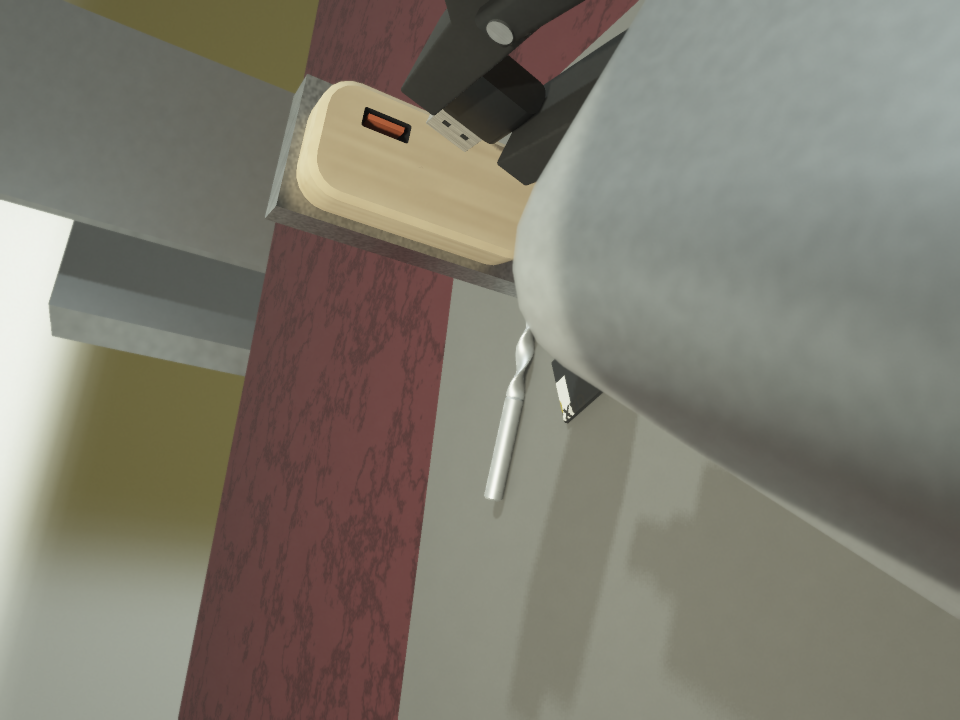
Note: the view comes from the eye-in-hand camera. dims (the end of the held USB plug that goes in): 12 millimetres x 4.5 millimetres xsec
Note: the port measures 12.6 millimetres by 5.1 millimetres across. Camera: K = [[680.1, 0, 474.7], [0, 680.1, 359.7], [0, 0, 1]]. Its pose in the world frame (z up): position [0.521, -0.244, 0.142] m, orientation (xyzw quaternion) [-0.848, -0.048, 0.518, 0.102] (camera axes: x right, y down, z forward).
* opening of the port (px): (386, 125)
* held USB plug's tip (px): (449, 131)
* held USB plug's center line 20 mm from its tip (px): (488, 99)
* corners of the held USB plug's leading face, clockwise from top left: (432, 108), (472, 138), (464, 153), (425, 123)
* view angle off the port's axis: 28 degrees
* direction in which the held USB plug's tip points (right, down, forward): [-0.46, 0.05, 0.88]
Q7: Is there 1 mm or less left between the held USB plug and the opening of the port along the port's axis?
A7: no
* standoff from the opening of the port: 10 mm
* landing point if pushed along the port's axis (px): (432, 143)
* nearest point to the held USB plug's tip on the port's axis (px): (401, 111)
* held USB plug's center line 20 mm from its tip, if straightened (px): (487, 101)
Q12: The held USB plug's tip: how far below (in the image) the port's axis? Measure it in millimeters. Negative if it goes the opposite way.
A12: 3
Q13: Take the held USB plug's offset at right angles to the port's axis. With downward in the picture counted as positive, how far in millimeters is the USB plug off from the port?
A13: +3 mm
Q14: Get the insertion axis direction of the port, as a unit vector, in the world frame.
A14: [-1.00, 0.00, 0.00]
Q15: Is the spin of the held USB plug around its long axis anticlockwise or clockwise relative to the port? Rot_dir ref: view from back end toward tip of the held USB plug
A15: clockwise
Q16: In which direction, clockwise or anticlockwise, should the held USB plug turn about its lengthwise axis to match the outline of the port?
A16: anticlockwise
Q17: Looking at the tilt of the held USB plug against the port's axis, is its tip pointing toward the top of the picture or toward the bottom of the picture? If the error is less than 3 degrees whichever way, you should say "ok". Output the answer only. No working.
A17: ok
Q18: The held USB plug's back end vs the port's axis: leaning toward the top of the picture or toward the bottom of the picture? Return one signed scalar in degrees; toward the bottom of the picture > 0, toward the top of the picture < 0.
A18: -1
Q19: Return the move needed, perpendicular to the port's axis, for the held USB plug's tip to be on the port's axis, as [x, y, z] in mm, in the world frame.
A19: [0.0, -0.1, 12.7]
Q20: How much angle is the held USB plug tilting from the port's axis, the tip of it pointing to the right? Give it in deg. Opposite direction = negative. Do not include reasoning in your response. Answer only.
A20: 0
